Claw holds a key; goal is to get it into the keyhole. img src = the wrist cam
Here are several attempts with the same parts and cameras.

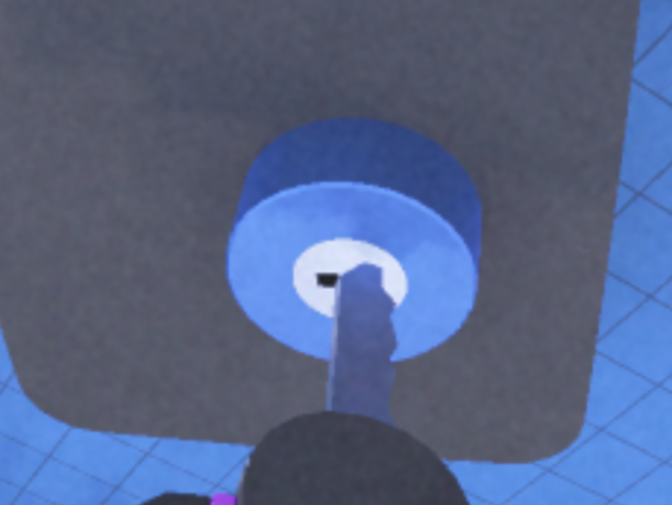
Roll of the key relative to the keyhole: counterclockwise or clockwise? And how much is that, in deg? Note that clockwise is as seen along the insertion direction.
clockwise, 23 degrees

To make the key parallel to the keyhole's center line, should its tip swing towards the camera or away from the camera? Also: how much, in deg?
away, 1 degree

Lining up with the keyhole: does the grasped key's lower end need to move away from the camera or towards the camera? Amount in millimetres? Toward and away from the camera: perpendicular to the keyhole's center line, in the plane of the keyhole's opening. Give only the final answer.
away, 4.7 mm

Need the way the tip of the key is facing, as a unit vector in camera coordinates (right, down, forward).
[0.06, -0.69, 0.72]

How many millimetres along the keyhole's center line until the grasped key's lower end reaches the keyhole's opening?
2.3 mm

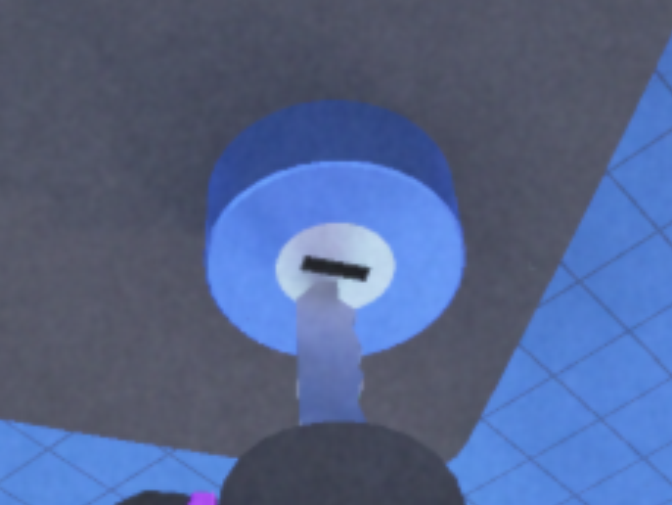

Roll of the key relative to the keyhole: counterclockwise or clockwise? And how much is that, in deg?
counterclockwise, 14 degrees

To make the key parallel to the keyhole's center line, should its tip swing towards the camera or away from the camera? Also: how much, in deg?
0 degrees

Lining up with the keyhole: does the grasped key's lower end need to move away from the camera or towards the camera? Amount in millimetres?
towards, 2.6 mm

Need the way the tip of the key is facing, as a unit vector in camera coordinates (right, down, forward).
[-0.04, -0.63, 0.77]

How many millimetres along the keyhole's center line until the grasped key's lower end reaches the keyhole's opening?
0.2 mm

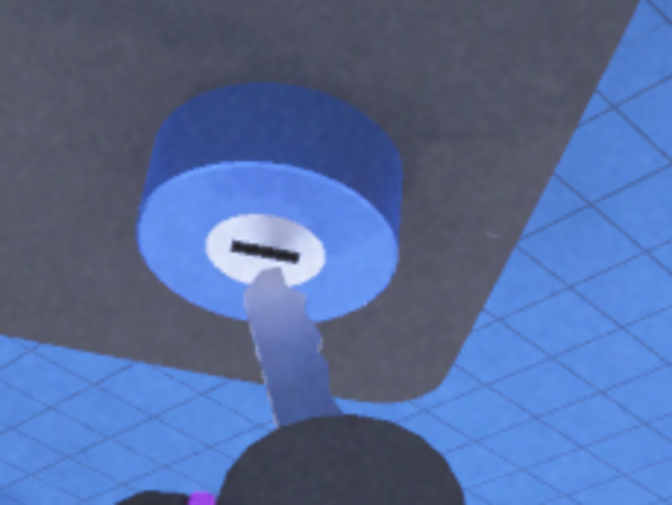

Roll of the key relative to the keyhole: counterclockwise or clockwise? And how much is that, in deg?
counterclockwise, 10 degrees

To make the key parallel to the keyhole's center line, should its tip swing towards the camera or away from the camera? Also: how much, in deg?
towards, 10 degrees

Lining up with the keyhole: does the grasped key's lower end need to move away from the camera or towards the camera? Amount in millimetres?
towards, 1.6 mm

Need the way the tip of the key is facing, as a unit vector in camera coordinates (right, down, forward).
[-0.23, -0.68, 0.70]

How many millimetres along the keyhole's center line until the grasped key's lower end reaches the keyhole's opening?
1.7 mm

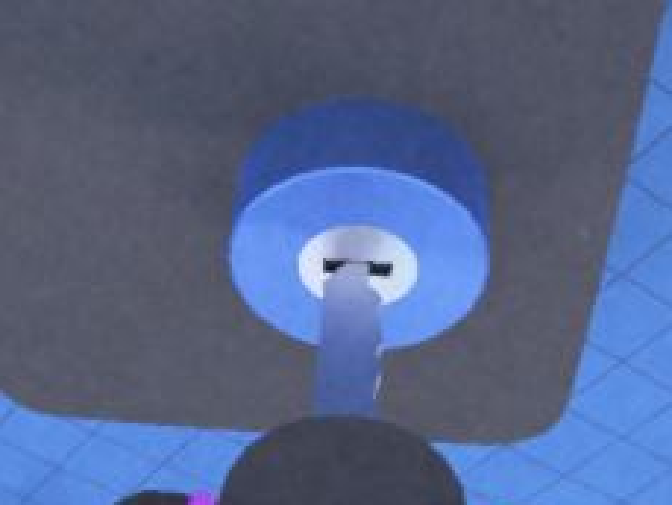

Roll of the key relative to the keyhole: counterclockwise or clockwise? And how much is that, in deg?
0 degrees

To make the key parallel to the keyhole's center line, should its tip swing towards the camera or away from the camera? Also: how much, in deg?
0 degrees

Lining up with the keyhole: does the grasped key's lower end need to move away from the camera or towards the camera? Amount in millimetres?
0.0 mm

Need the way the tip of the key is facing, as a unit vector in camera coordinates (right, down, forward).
[0.06, -0.69, 0.72]

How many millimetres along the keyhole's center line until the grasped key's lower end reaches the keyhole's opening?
0.1 mm
